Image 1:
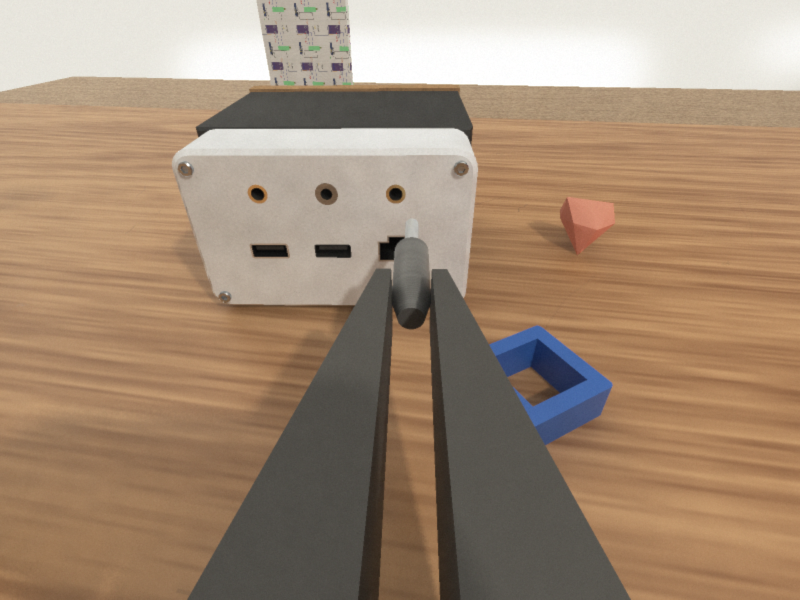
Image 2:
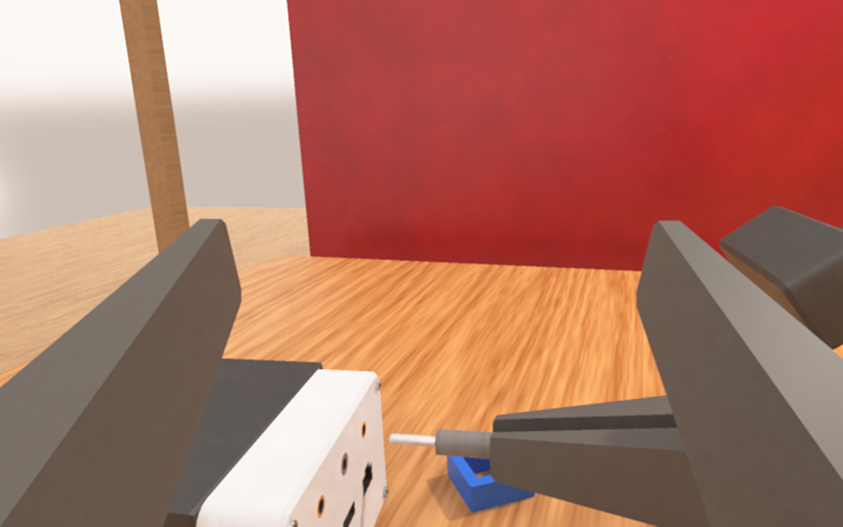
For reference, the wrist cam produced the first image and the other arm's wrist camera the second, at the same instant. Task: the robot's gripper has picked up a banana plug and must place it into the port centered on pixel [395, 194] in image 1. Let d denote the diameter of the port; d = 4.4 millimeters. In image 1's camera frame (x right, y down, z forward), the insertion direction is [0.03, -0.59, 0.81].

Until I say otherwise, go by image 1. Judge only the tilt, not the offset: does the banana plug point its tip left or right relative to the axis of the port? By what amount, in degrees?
0 degrees

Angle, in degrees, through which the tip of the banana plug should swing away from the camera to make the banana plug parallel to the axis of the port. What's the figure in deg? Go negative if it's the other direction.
0

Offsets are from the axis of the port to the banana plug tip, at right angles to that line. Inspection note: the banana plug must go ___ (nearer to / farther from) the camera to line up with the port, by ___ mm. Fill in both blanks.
Nearer to, 5.8 mm

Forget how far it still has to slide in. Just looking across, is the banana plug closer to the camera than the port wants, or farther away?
farther away
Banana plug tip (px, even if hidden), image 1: (411, 223)
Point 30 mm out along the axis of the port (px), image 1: (391, 238)
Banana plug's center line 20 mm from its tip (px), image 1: (411, 255)
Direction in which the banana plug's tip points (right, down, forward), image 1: [0.03, -0.59, 0.81]
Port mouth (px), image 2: (363, 429)
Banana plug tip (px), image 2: (390, 438)
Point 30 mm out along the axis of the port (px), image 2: (443, 435)
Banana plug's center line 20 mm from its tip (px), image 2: (442, 442)
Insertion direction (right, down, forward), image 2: [-0.98, -0.01, 0.20]
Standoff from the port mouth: 8.6 mm
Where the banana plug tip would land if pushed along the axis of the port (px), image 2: (368, 437)
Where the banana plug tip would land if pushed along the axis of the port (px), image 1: (411, 211)
